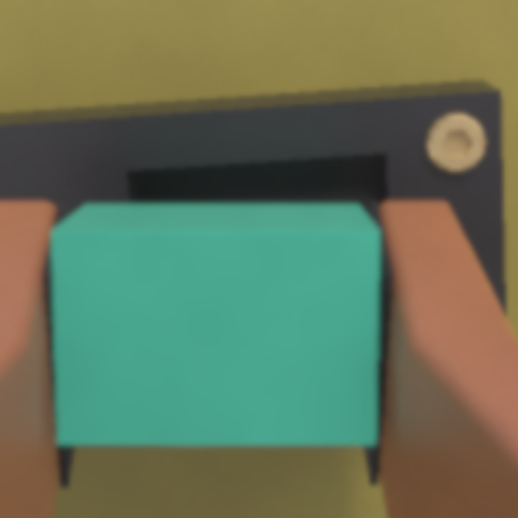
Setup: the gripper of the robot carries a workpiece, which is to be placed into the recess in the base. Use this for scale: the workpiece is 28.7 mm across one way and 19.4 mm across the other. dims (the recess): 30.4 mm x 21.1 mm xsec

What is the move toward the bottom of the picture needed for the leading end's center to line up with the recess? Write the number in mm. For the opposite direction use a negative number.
-1
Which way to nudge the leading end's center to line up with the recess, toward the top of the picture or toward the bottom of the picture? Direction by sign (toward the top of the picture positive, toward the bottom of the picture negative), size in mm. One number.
1
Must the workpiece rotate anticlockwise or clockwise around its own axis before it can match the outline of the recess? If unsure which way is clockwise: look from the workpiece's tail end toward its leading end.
anticlockwise
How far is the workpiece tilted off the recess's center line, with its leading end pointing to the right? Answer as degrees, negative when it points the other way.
-1
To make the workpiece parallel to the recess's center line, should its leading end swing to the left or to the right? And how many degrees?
right, 1°
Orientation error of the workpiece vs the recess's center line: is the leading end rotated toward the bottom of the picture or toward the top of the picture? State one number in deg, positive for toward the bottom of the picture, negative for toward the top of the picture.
4
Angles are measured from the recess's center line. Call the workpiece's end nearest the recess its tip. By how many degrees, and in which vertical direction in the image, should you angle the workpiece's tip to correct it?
4° up
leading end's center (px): (222, 294)
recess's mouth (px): (262, 250)
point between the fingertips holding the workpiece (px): (218, 308)
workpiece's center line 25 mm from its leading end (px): (215, 339)
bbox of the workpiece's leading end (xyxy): [86, 203, 358, 383]
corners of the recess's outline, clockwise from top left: (126, 170), (386, 153), (394, 328), (142, 343)
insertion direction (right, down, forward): [0.03, -0.26, 0.97]
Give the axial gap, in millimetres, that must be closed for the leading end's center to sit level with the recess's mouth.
Can't tell exactly from nearly end-on: about 8 to 24 mm. A side view would help.
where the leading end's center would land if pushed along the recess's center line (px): (229, 261)
